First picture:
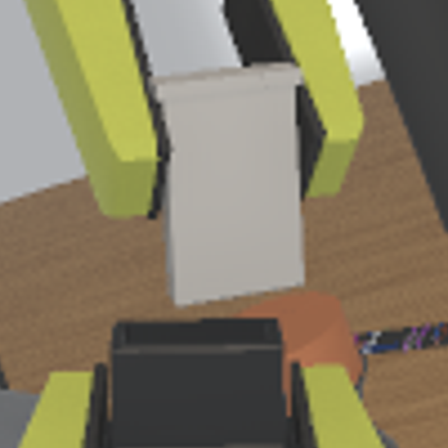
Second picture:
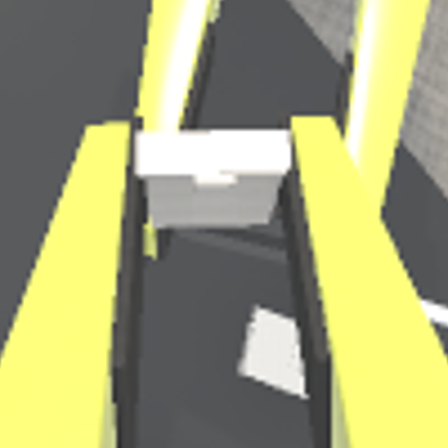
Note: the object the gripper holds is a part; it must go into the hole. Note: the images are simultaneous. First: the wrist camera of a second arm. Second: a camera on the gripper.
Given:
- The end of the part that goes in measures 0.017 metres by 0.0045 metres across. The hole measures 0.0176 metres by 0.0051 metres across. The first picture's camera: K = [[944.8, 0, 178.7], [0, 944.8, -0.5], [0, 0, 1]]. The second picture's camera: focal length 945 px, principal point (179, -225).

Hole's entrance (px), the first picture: (196, 332)
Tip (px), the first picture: (236, 290)
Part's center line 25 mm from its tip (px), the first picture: (225, 97)
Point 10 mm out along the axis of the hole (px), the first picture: (194, 252)
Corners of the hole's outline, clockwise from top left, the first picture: (125, 324), (267, 321), (270, 340), (122, 343)
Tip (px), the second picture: (208, 209)
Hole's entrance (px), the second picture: (251, 181)
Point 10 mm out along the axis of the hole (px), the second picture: (252, 162)
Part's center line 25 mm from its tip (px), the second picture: (213, 159)
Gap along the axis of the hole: 2.7 mm
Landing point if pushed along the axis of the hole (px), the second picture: (208, 214)
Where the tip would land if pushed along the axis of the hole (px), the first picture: (237, 310)
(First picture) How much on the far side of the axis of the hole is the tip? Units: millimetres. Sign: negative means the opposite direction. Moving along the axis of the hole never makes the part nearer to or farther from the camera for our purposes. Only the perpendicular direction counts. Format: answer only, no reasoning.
+6.0
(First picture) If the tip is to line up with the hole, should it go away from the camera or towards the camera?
Towards
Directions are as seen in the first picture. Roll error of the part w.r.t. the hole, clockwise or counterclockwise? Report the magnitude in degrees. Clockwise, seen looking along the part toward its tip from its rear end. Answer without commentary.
Counterclockwise, 15°
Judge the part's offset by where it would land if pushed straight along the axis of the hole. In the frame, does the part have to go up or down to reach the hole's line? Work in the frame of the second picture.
It has to go up in the frame.
